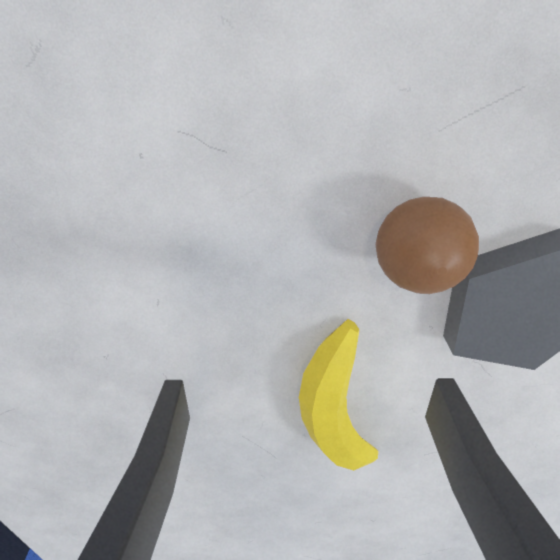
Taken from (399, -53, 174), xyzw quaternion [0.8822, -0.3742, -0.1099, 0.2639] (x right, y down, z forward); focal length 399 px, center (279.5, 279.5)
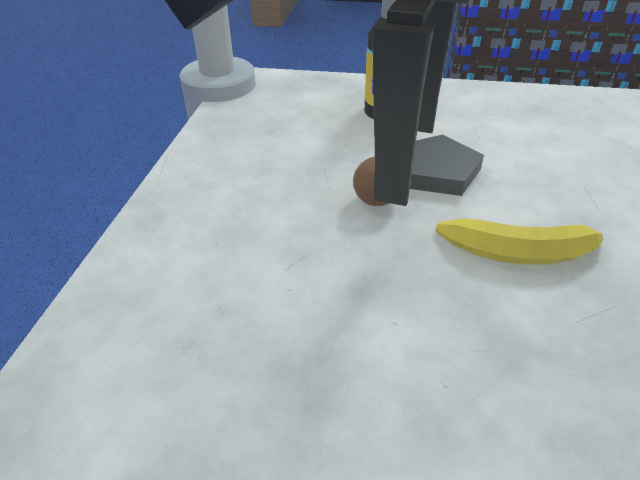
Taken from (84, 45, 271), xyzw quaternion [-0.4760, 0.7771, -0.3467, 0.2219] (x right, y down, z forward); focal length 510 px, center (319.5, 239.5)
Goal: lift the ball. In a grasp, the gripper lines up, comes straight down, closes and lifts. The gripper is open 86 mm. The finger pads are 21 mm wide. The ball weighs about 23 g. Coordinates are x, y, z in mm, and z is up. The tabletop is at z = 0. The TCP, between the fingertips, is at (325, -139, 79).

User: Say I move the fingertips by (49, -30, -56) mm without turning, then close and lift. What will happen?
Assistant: It's held firmly, and lifts cleanly.

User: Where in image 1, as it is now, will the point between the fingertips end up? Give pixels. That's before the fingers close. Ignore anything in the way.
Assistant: (423, 278)

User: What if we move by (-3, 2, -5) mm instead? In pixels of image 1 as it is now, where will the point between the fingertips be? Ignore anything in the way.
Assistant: (299, 390)

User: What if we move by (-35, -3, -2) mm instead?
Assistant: (249, 441)

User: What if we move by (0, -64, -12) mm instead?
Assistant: (407, 446)

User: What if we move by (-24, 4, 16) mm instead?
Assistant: (251, 464)

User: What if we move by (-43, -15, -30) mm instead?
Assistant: (260, 407)

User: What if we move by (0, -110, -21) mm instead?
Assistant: (457, 469)

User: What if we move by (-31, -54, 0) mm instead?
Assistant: (342, 492)
